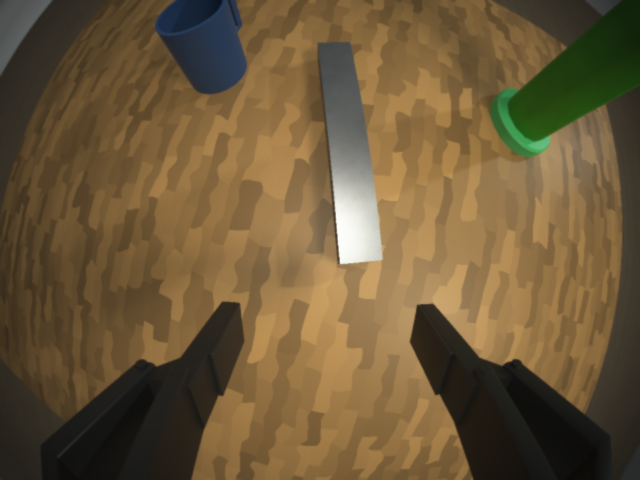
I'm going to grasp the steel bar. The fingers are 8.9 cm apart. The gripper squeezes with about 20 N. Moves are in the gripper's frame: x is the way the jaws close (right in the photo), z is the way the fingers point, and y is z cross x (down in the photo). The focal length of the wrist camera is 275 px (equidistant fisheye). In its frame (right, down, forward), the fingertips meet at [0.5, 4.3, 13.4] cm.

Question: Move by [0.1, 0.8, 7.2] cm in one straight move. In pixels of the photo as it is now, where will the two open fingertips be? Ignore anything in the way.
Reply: [268, 282] and [383, 284]

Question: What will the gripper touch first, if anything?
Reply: Nothing

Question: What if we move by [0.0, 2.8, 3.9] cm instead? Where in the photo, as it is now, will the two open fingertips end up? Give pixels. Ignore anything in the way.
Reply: [260, 327] and [389, 329]

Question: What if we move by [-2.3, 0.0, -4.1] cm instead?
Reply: [168, 367] and [388, 380]

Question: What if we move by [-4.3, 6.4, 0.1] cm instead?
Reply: [194, 394] and [327, 406]

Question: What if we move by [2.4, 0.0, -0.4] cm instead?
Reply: [288, 329] and [456, 325]

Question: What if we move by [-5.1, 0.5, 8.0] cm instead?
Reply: [208, 271] and [316, 275]

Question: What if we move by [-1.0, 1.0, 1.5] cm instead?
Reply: [233, 323] and [386, 326]

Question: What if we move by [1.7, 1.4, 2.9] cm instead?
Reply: [282, 319] and [419, 318]

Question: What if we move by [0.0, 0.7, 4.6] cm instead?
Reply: [260, 296] and [390, 297]
